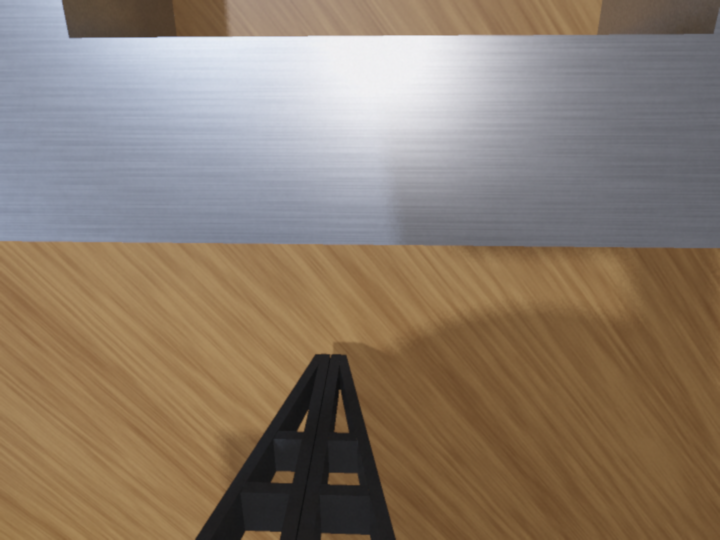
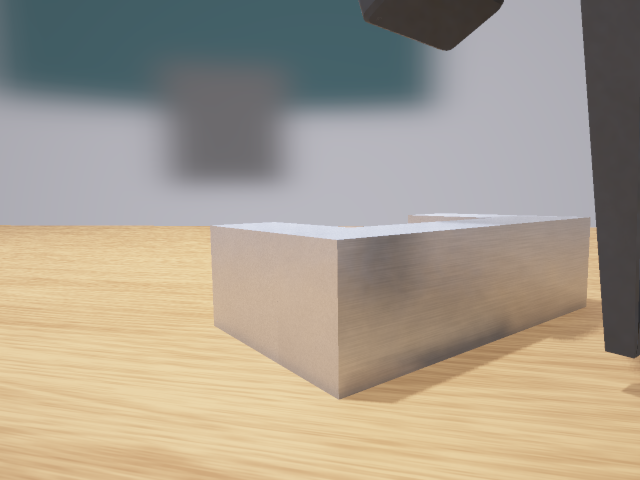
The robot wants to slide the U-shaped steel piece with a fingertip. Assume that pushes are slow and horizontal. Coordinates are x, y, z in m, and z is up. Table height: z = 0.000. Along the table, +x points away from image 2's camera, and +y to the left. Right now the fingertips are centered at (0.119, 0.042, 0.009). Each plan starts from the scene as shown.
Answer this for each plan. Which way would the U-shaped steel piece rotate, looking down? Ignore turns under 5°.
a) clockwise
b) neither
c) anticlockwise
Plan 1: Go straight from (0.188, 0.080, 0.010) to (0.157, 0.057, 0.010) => b
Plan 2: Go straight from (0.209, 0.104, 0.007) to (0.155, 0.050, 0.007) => b
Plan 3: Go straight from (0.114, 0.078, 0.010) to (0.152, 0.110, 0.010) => a
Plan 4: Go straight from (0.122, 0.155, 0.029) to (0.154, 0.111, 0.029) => b
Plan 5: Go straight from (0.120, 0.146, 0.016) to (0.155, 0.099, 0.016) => b
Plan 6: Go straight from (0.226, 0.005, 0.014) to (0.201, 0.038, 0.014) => b
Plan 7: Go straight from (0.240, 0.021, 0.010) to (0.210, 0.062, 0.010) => c
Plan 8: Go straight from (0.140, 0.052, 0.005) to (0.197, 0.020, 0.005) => c
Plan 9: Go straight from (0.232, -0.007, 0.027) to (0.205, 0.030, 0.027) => b
